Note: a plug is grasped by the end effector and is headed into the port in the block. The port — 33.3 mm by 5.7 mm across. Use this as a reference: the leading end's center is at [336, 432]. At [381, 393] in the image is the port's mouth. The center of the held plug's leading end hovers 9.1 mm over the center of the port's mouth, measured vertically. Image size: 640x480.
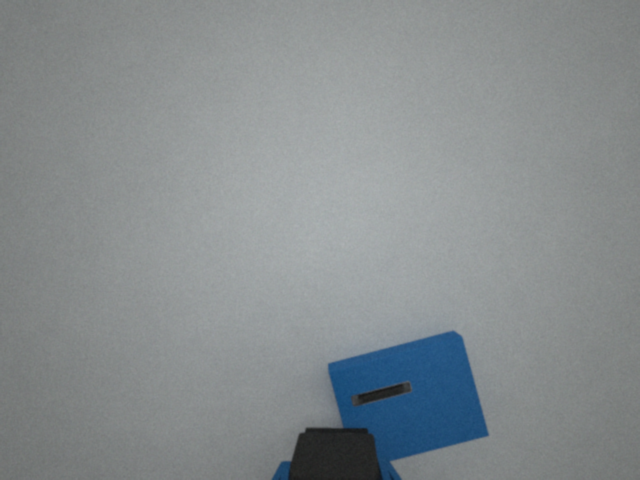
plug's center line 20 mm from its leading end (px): [335, 460]
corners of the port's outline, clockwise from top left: [351, 396], [409, 381], [411, 391], [353, 406]
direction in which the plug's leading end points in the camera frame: [0.10, 0.06, 0.99]
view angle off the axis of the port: 30 degrees
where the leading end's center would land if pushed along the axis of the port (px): [335, 421]

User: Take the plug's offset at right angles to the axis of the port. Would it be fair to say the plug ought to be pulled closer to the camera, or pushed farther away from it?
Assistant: pulled

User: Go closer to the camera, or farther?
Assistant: Closer.

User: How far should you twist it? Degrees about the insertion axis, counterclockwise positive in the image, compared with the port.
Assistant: +12

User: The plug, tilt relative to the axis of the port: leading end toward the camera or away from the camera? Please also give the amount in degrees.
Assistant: away, 5 degrees

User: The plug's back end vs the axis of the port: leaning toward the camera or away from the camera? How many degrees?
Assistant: toward, 5 degrees

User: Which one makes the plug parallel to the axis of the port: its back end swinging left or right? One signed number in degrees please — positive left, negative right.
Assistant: -4

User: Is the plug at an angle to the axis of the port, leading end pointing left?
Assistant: no
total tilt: 6 degrees
